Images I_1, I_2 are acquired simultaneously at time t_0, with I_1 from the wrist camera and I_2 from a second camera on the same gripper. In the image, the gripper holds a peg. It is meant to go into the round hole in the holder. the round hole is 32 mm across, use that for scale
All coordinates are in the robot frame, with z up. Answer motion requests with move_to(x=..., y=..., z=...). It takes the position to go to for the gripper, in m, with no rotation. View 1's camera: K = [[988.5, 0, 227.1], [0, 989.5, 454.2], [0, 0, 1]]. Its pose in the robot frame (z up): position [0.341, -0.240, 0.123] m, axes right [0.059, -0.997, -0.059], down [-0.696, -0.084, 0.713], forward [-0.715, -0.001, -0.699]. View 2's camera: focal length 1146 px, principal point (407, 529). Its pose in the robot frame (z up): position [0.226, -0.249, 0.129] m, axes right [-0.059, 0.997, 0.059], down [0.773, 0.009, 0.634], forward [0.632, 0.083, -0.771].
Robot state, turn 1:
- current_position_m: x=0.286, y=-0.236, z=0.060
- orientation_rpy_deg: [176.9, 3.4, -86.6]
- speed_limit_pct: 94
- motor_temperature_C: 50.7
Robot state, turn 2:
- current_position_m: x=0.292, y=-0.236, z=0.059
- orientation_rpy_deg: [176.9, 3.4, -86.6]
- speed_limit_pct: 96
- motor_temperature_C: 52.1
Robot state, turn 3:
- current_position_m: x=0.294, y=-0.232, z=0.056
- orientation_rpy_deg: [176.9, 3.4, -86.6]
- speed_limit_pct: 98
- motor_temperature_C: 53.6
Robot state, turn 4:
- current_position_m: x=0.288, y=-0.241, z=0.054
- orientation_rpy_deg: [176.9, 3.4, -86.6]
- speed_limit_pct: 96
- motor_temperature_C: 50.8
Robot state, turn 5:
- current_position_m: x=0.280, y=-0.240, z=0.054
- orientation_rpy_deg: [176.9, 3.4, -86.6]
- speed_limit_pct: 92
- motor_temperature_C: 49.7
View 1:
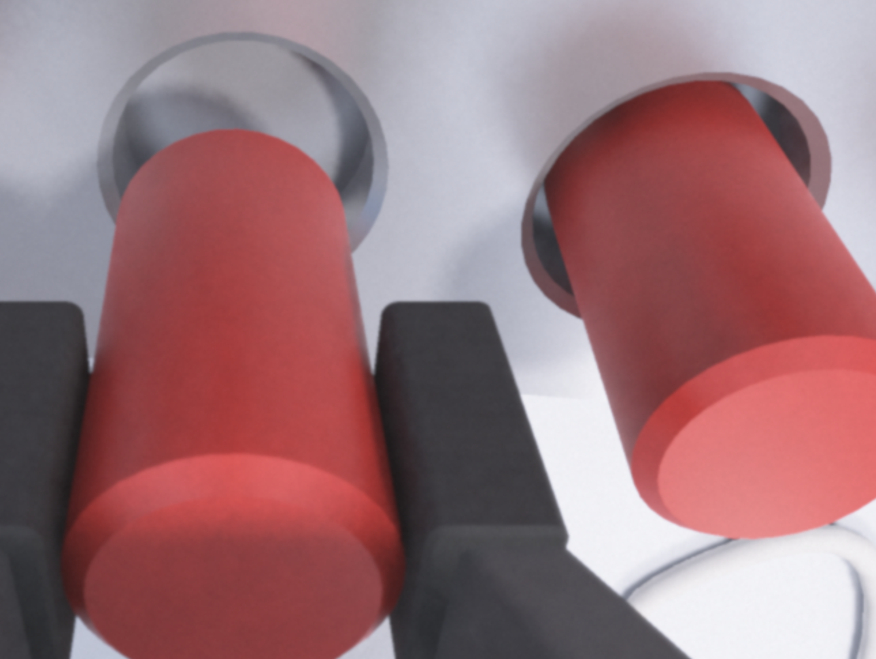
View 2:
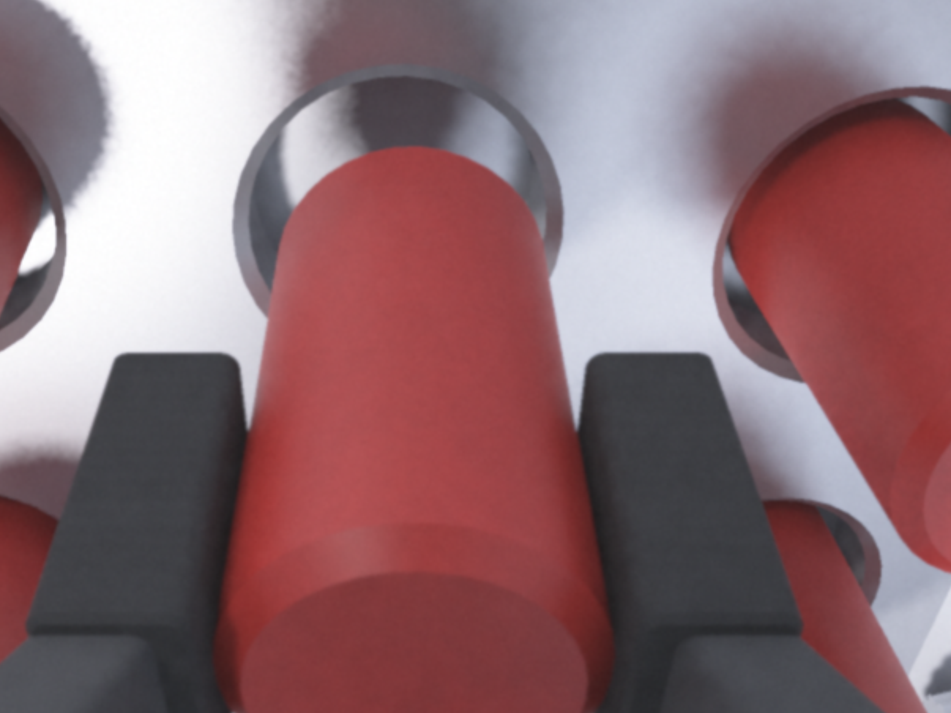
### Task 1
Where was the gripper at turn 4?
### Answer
x=0.288, y=-0.241, z=0.054
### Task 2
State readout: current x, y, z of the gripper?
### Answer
x=0.280, y=-0.240, z=0.054
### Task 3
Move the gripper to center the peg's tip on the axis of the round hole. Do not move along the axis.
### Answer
move_to(x=0.281, y=-0.241, z=0.054)
